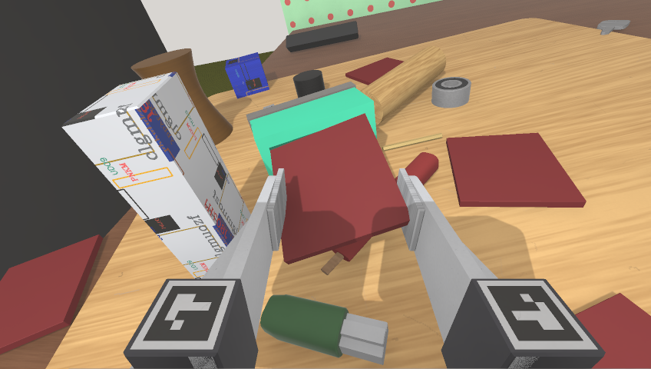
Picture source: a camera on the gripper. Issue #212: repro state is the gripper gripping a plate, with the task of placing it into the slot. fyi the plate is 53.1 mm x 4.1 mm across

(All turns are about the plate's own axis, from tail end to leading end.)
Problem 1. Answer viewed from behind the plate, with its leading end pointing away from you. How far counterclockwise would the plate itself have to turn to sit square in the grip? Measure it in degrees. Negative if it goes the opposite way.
-18

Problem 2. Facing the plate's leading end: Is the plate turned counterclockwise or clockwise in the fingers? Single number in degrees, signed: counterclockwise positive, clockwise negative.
-18

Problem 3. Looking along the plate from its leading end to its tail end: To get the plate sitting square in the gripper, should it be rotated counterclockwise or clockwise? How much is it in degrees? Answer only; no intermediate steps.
18° counterclockwise
